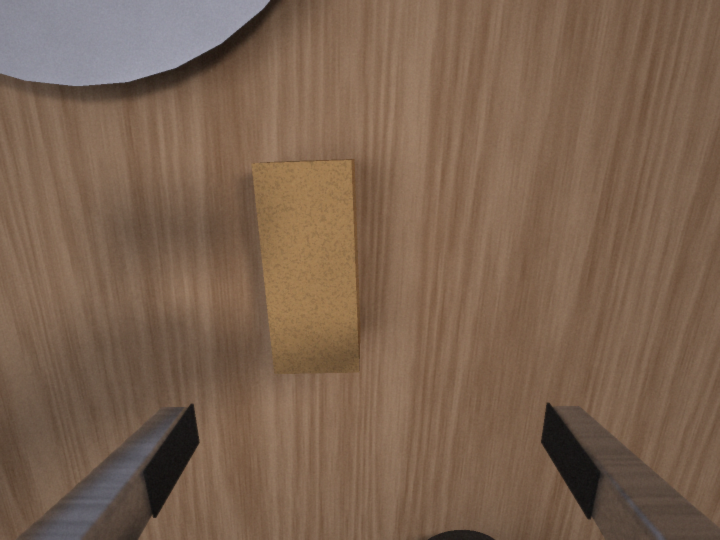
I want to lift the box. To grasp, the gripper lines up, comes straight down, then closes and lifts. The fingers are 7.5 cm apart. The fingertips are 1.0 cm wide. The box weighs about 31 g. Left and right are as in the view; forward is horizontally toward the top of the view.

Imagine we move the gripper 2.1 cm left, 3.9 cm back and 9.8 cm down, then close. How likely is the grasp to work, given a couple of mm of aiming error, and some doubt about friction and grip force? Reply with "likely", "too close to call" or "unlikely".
too close to call

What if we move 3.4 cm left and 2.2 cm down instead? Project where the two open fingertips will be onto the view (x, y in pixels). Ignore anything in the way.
(108, 368) and (381, 367)
